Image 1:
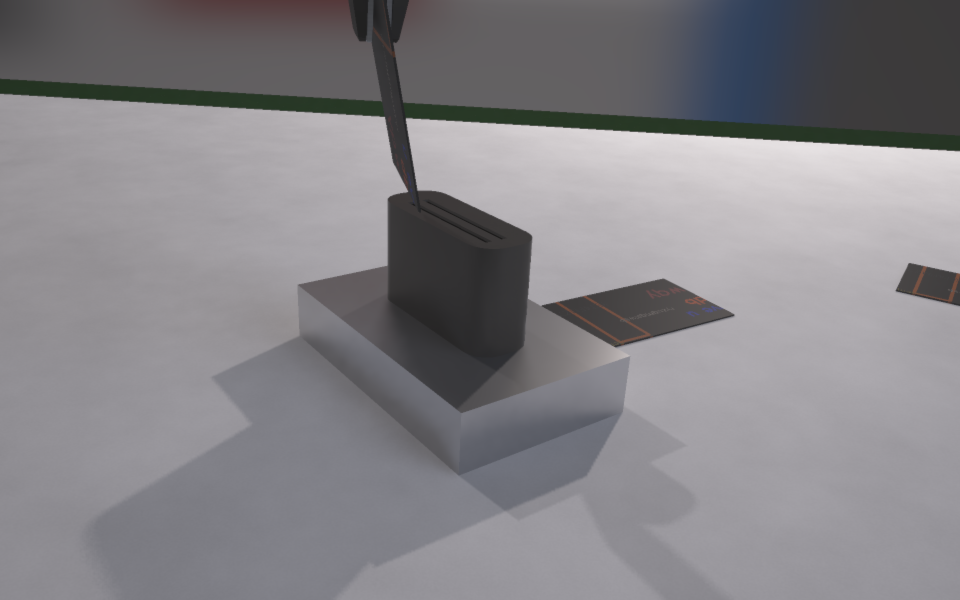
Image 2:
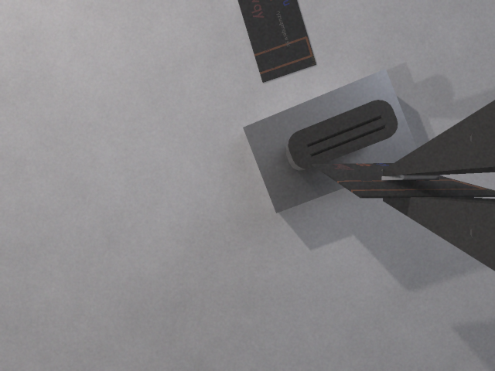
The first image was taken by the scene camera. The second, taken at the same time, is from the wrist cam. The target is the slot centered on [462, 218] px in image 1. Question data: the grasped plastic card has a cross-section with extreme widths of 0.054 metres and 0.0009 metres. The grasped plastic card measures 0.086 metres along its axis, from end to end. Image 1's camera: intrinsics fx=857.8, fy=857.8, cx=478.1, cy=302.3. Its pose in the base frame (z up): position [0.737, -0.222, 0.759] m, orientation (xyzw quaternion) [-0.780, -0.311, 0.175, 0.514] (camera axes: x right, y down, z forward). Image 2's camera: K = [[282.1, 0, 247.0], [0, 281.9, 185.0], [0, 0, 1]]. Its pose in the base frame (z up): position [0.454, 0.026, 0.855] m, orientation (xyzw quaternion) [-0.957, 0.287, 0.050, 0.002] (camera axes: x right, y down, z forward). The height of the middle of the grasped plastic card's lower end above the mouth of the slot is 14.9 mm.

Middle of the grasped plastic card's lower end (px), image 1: (406, 185)
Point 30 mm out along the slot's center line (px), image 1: (465, 145)
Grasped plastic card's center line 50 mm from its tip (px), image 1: (384, 58)
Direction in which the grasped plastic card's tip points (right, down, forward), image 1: [0.11, 0.85, 0.52]
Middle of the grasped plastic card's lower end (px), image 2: (352, 164)
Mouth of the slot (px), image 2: (344, 131)
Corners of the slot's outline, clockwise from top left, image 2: (308, 144), (380, 116), (380, 118), (309, 146)
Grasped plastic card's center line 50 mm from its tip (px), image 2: (388, 178)
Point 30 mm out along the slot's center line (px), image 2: (356, 123)
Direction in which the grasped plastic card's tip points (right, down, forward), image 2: [0.01, -0.21, 0.98]
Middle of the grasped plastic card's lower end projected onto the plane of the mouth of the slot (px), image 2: (346, 165)
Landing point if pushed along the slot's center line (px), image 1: (405, 221)

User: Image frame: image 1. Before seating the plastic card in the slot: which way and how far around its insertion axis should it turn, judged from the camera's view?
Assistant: counterclockwise 21°

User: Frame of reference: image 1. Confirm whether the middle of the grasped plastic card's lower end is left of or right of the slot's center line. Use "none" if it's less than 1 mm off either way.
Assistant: Left

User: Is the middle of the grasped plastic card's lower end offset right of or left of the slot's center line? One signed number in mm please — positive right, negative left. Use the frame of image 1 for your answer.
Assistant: -22.9

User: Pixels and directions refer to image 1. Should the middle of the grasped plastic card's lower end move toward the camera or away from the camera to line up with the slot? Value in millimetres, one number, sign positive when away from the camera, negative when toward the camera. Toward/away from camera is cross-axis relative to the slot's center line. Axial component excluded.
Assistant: 7.0

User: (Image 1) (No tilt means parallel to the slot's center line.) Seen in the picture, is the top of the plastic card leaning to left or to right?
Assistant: left

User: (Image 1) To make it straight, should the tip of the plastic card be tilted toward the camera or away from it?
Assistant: The tip should be tilted 7° toward the camera.

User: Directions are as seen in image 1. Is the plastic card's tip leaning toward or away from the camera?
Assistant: It's leaning away from the camera.
